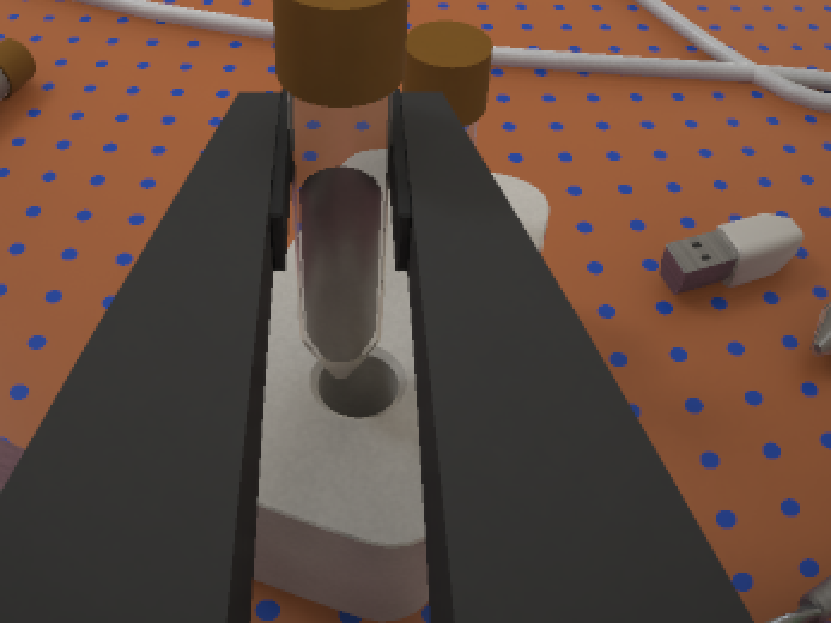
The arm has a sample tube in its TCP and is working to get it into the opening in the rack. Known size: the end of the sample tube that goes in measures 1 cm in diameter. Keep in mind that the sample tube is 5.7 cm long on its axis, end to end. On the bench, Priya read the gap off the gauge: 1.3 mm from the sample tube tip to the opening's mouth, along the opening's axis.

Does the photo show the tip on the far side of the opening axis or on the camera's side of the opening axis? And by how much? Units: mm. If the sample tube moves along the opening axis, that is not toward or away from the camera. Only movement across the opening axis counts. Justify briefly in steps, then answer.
Tip at (340, 371), opening at (358, 380)
Gap along the axis ≈ 1.3 mm
Pushed straight in, it lands at (340, 376)
Its miss has a component of 3.5 px away from the camera
Scale that way ≈ 6.11 px/mm
Offset = 3.5 / 6.11 = 0.6 mm
Answer: Far side, 0.6 mm

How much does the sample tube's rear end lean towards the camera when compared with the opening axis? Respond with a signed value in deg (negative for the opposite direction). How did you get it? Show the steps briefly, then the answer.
Tip at (340, 371)
50 mm back along its center line: (340, 46)
If it were straight, that would be at (340, 41)
The difference has a component of 4.6 px towards the camera
At about 5.82 px/mm, that's 4.6 / 5.82 = 0.8 mm
Its rear end leans asin(0.8 / 50) = 1° that way, so its tip points away from the camera
Answer: +1

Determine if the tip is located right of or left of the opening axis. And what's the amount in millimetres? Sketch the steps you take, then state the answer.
Tip at (340, 371), opening at (358, 380)
Gap along the axis ≈ 1.3 mm
Pushed straight in, it lands at (340, 376)
Its miss has a component of 17.6 px left
Scale that way ≈ 7.8 px/mm
Offset = 17.6 / 7.8 = 2.3 mm
Answer: Left, 2.3 mm
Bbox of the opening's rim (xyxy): [317, 349, 398, 413]
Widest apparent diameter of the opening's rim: 81 px
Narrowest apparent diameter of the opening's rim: 64 px
